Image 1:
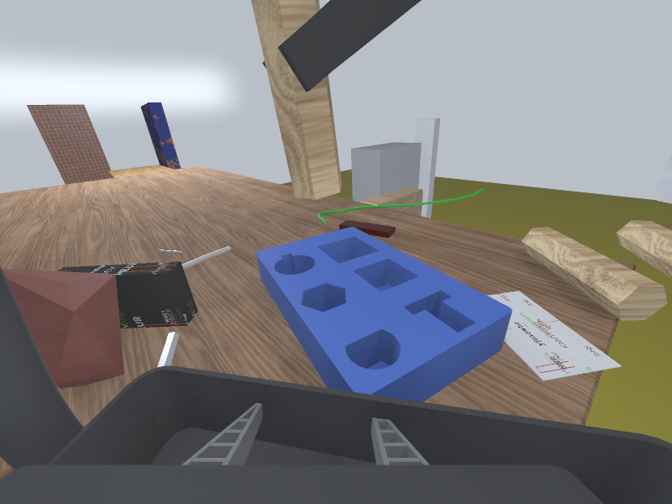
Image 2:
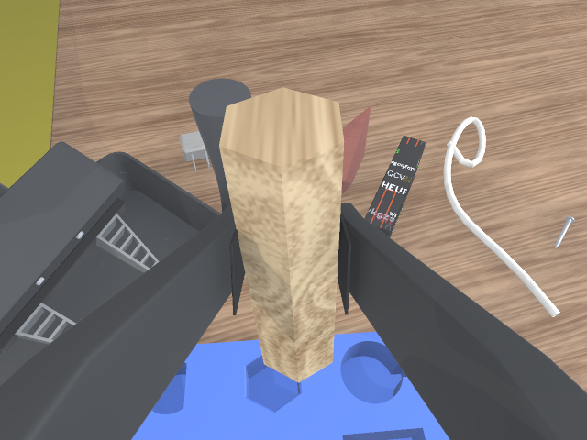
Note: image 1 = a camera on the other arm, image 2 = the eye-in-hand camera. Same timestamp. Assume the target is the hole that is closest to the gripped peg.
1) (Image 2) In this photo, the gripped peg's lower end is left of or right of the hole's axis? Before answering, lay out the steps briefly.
Tip at (298, 344), hole at (272, 378)
Gap along the axis ≈ 75.2 mm
Pushed straight in, it lands at (295, 392)
Its miss has a component of 22.5 px right
Scale that way ≈ 1.68 px/mm
Offset = 22.5 / 1.68 = 13.4 mm
Answer: Right
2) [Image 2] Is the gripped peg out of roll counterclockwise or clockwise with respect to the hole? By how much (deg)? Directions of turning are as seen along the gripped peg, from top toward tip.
4 deg clockwise
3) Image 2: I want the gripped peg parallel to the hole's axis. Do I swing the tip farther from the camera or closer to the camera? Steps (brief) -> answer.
If it were straight, the gripped peg would be seen about 21° from end-on
It's seen about 27° from end-on
Its top leans 27 - 21 = 6° farther from the camera, so its tip points closer to the camera
Answer: Farther
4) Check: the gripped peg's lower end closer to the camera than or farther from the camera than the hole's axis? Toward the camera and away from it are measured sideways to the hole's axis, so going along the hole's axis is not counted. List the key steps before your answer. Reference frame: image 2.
Image 2: tip at (298, 344), hole at (272, 378)
Image 1: tip at (319, 190), hole at (324, 295)
Let g be the gap along the axis, d the offset away from image 2's camera, and s the offset to the right in image 2
s ≈ 13.4 mm
In image 2 it looks 13.2 mm out along the axis: 0.29 g + 0.95 d - 0.08 s = 13.2
In image 1 it looks 70.7 mm out along the axis: 0.82 g - 0.2 d + 0.53 s = 70.7
Solving: g = 75.6 mm, d = -8.1 mm
Answer: Closer
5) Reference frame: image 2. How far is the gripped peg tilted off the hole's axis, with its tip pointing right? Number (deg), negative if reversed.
3
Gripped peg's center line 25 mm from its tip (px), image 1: (312, 152)
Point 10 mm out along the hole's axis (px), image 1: (323, 284)
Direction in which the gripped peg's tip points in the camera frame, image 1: [0.13, 0.85, 0.52]
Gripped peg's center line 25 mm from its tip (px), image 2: (296, 315)
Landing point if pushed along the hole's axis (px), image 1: (327, 284)
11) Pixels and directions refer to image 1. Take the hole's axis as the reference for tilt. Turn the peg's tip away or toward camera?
toward
